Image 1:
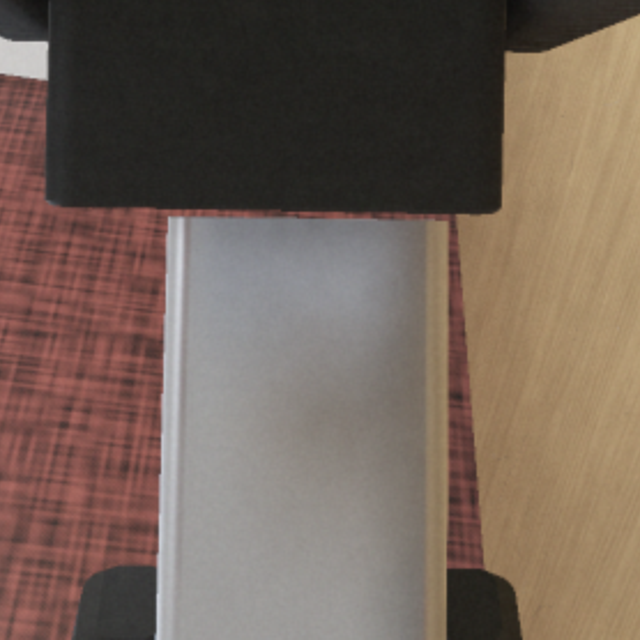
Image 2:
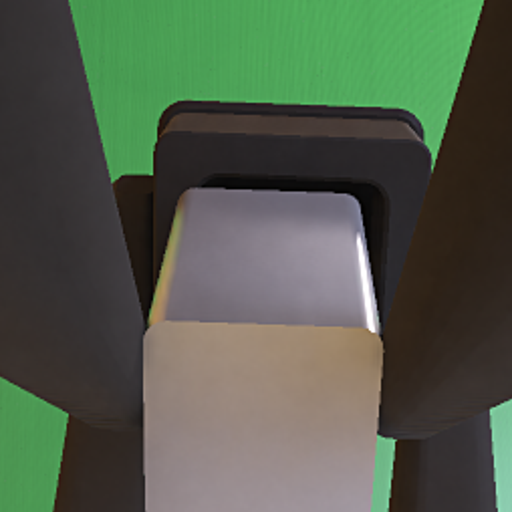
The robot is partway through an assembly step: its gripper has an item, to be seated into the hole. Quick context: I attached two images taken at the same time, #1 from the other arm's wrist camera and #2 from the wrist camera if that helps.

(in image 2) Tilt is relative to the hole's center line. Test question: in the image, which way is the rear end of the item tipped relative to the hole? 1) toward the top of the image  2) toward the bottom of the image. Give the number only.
2
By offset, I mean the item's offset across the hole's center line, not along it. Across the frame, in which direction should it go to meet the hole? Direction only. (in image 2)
right
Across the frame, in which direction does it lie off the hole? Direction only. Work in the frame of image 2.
left
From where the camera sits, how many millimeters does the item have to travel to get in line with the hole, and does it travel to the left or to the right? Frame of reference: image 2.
2.7 mm, to the right
